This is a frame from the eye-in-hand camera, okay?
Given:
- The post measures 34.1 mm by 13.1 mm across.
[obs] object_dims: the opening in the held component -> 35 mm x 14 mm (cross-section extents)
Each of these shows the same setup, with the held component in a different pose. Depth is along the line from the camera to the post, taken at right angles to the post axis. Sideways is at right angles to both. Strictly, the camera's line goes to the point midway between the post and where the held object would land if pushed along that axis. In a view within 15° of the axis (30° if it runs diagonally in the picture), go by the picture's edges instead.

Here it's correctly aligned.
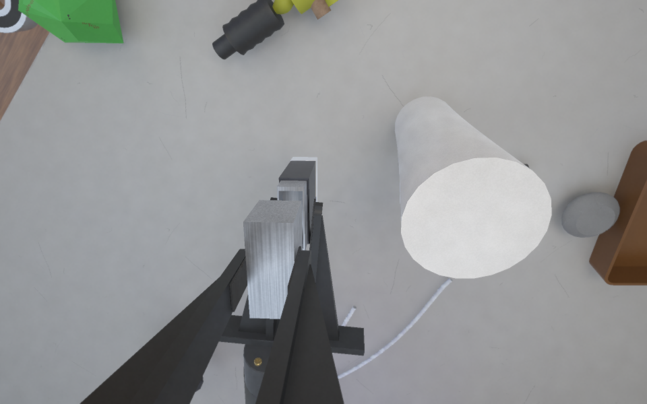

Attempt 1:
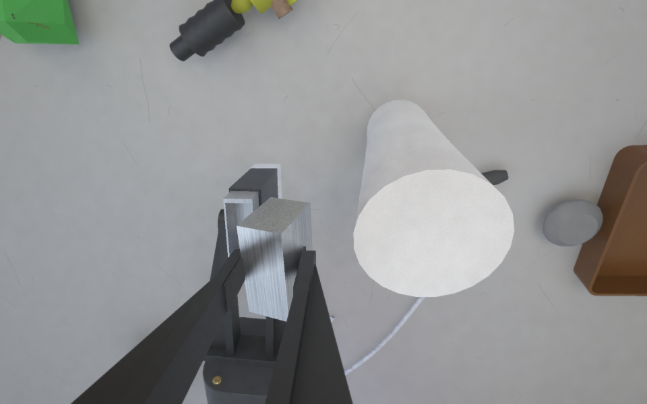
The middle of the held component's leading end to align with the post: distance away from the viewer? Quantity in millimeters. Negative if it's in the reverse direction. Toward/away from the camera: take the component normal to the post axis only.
15.3

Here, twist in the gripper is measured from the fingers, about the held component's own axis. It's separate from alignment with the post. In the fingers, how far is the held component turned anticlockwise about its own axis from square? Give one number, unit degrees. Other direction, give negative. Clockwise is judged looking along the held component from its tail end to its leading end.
1.3

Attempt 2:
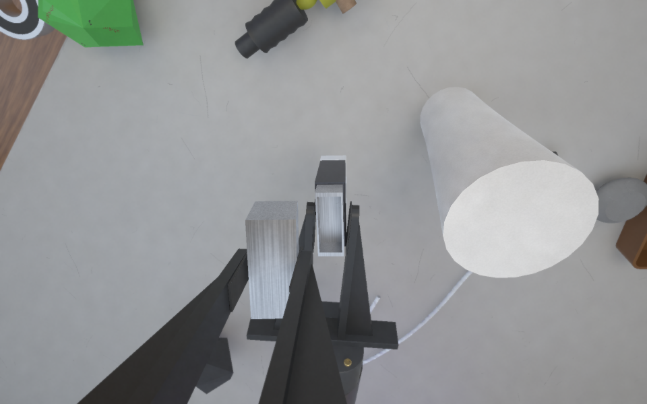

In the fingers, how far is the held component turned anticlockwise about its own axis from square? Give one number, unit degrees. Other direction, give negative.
0.3

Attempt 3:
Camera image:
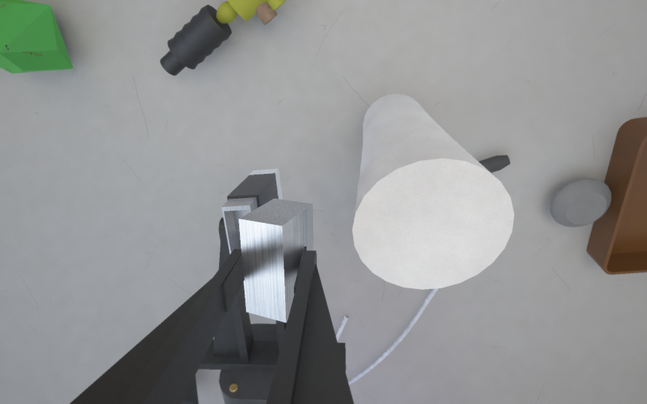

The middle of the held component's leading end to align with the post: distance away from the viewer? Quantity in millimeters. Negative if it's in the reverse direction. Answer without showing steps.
16.7

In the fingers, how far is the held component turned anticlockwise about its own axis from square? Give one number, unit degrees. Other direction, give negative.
0.2

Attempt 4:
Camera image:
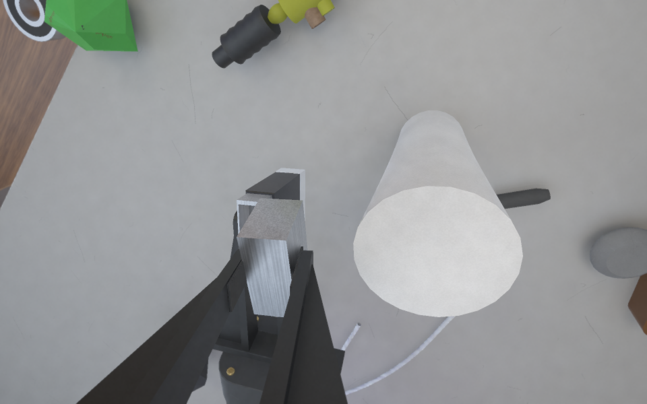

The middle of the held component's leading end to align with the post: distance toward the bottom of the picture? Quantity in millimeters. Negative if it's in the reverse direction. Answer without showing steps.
8.0

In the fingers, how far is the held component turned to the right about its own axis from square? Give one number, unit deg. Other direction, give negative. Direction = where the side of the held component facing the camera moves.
-2.3

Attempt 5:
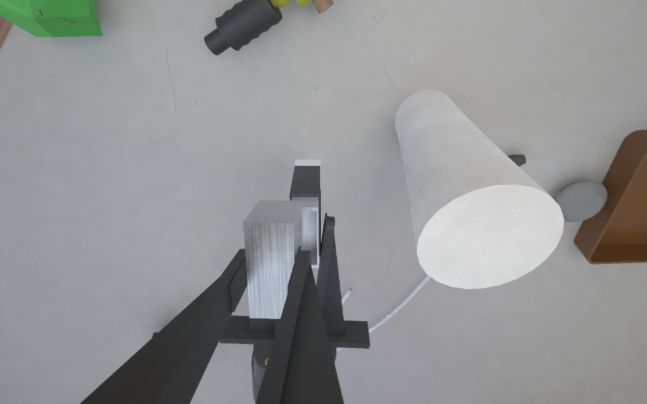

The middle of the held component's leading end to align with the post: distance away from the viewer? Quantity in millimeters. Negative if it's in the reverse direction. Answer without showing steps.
9.3

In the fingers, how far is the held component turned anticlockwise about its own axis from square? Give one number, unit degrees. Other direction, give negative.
0.0

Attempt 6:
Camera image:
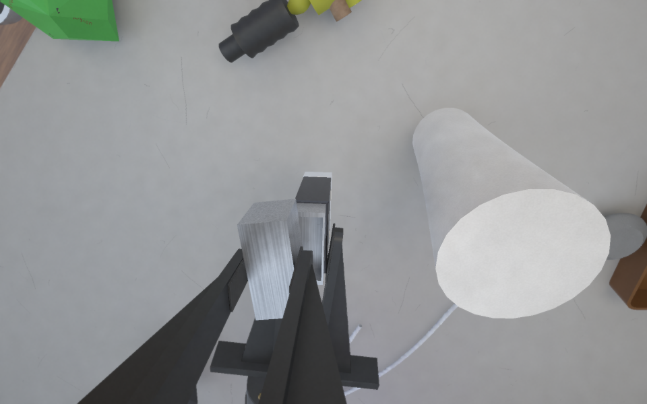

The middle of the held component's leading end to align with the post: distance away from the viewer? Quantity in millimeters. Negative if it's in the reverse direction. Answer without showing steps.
1.4

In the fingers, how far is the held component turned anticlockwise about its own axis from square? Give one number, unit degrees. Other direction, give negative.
6.6

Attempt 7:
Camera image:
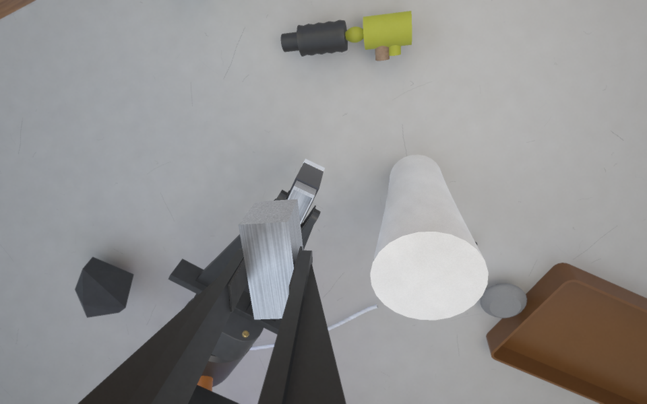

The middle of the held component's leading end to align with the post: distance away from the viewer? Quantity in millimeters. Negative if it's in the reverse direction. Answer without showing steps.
10.7

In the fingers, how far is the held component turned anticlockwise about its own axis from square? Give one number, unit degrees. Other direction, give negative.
4.9
